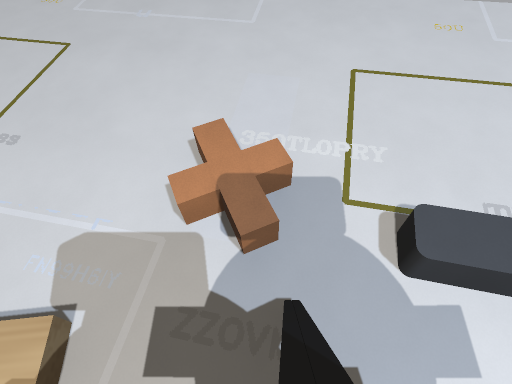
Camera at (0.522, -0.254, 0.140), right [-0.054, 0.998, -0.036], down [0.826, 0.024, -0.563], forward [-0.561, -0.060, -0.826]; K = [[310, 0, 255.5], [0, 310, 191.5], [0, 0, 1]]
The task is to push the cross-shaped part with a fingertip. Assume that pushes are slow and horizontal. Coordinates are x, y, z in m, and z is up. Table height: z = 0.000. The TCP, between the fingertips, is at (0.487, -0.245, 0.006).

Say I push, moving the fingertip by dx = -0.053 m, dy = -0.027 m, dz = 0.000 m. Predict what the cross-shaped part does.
It slides along with almost no turn.

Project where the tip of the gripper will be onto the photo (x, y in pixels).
(239, 197)

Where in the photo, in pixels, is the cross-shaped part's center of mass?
(232, 180)

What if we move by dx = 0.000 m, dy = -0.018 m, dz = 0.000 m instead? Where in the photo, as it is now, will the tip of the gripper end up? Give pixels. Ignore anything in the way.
(249, 302)

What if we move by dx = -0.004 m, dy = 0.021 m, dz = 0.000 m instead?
(341, 296)
